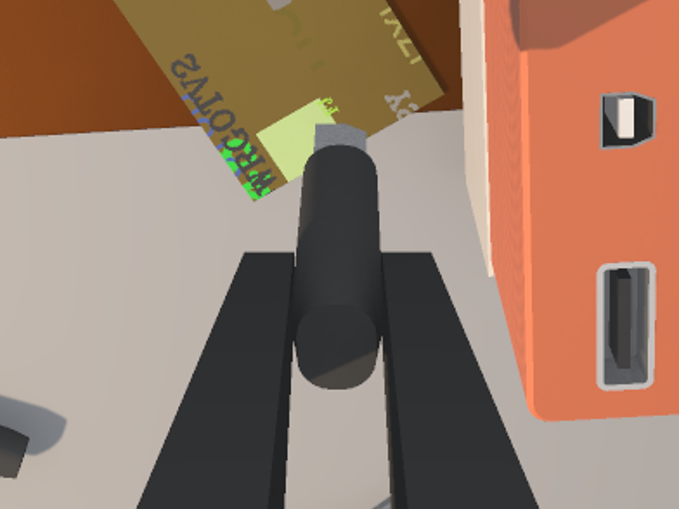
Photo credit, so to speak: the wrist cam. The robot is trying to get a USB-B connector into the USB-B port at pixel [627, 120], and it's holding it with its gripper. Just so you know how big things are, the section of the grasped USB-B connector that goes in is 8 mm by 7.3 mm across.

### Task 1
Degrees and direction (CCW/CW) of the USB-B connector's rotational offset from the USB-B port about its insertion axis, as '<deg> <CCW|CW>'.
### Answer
3.7 CW
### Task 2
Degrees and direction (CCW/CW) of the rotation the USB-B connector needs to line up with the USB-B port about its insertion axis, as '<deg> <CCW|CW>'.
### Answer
3.7 CCW
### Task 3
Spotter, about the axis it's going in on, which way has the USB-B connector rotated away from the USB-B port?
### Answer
Clockwise
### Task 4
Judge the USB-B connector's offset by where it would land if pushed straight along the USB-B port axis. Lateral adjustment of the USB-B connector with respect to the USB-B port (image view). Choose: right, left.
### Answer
Right
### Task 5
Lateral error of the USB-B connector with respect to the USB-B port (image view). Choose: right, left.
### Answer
Left
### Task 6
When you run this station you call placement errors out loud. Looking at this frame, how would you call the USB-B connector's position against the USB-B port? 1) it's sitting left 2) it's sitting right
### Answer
1
